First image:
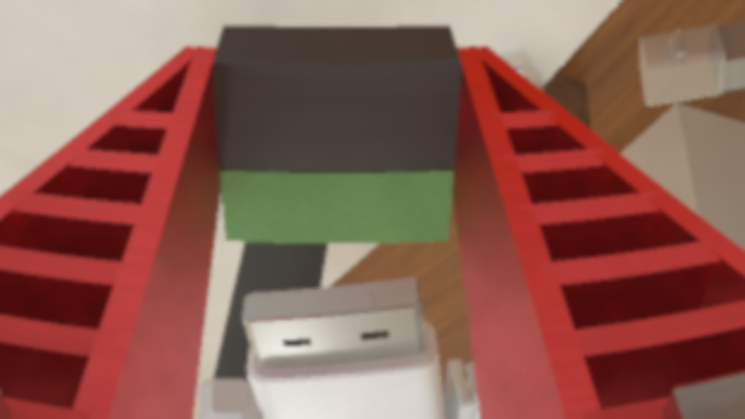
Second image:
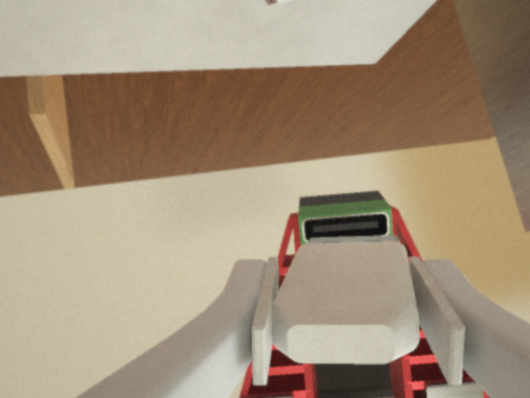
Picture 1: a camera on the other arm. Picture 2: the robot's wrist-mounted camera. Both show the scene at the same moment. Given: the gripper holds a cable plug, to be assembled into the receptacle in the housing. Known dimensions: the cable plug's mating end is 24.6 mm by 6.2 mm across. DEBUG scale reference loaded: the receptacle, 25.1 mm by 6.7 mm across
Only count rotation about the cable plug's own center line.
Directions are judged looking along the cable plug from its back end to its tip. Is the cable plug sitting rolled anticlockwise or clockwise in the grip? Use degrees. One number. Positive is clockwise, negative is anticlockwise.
-4

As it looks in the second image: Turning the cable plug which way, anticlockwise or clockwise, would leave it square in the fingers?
Clockwise

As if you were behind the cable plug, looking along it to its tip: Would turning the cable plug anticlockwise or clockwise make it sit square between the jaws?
Clockwise
